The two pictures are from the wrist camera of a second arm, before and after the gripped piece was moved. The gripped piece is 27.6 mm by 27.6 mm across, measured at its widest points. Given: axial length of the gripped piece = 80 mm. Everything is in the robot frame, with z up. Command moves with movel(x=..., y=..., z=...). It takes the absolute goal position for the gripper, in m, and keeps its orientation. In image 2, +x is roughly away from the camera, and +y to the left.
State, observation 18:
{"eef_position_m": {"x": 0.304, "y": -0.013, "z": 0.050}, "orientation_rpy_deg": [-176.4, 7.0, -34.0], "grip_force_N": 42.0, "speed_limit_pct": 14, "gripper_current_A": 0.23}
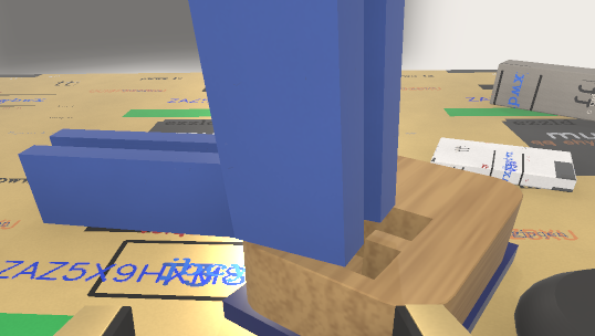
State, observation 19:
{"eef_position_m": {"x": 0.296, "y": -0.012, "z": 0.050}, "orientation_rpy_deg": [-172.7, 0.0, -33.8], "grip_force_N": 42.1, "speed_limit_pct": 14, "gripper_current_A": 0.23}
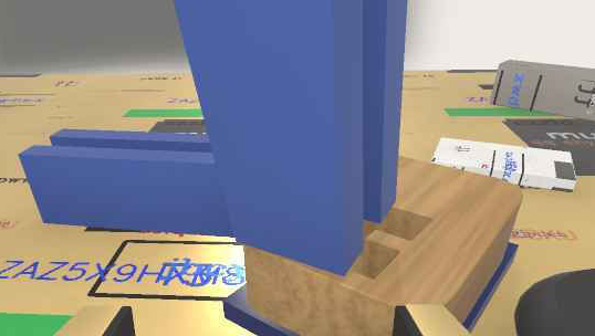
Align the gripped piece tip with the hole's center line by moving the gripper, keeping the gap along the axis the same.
movel(x=0.301, y=-0.020, z=0.050)
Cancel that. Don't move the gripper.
movel(x=0.296, y=-0.012, z=0.050)
